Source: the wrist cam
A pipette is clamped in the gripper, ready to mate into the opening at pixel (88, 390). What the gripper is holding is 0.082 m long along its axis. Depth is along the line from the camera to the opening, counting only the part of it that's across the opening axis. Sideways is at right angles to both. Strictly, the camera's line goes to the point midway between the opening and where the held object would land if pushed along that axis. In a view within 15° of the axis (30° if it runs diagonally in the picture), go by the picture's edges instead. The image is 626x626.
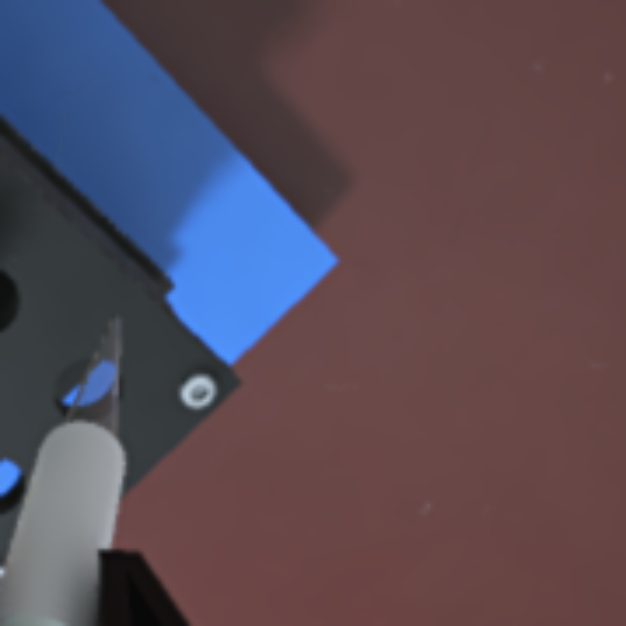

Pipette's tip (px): [116, 320]
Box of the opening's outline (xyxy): [53, 358, 122, 422]
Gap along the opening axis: 7 mm
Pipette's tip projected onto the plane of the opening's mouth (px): [106, 303]
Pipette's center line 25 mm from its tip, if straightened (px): [157, 397]
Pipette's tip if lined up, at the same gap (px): [96, 410]
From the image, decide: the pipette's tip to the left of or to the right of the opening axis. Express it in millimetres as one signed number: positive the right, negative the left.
9
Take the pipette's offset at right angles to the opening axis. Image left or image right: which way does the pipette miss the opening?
Image right
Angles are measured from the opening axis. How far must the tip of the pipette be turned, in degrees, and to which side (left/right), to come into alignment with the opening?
16 degrees, left
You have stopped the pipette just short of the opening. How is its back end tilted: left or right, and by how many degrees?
Left, 16°
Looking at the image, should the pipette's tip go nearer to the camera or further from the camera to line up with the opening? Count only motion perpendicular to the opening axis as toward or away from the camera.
Further
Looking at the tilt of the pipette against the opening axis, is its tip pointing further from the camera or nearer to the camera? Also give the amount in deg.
9 degrees further
